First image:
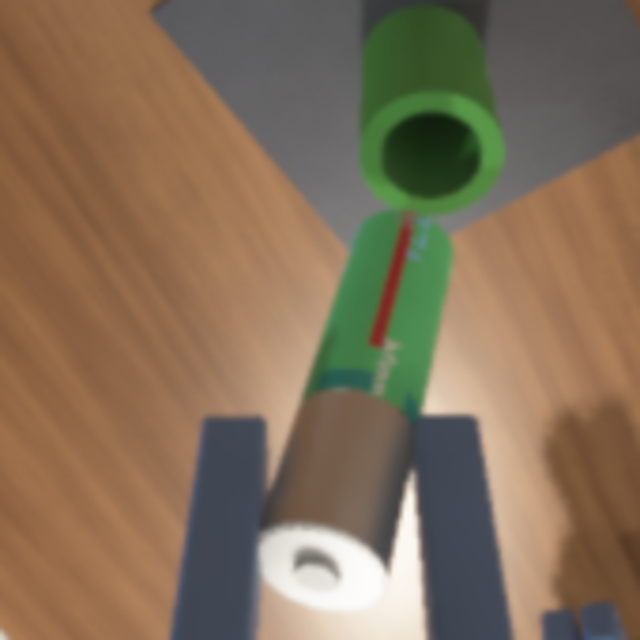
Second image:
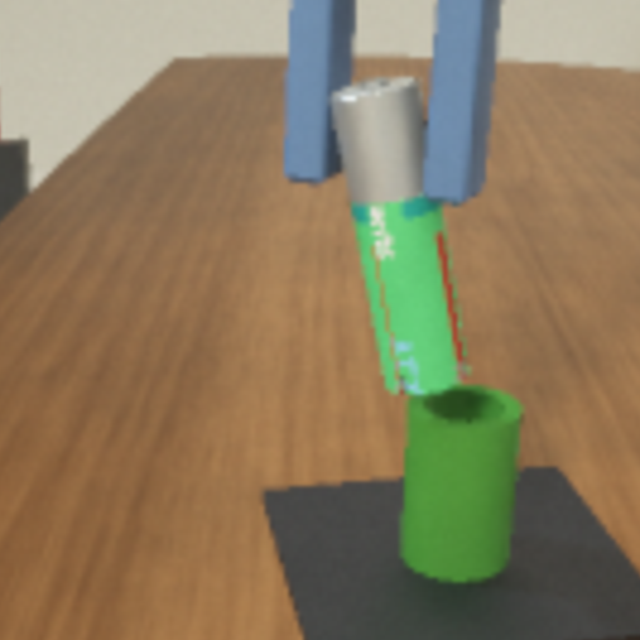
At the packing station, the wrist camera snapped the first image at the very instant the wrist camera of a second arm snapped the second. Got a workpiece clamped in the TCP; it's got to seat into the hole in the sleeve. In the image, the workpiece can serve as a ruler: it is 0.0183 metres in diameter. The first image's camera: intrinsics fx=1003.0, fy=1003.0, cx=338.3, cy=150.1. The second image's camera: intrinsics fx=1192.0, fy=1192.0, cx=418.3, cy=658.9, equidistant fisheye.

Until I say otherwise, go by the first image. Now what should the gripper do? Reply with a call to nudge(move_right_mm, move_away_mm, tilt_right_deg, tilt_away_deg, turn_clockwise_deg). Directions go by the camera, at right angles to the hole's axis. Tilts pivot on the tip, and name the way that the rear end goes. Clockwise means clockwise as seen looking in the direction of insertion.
nudge(5.9, -12.7, 11, -3, 0)

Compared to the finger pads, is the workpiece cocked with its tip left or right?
Right

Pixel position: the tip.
(404, 248)

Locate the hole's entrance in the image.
(431, 156)

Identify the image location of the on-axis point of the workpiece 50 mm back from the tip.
(343, 475)

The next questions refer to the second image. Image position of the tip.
(427, 379)

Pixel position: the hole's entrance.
(464, 405)

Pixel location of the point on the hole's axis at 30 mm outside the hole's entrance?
(472, 281)

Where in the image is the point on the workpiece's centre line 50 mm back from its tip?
(387, 157)

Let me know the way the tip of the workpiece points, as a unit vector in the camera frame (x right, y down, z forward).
[0.16, 0.80, 0.58]

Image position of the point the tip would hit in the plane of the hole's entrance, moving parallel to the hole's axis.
(425, 422)

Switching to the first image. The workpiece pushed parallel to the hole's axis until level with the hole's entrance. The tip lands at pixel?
(402, 215)
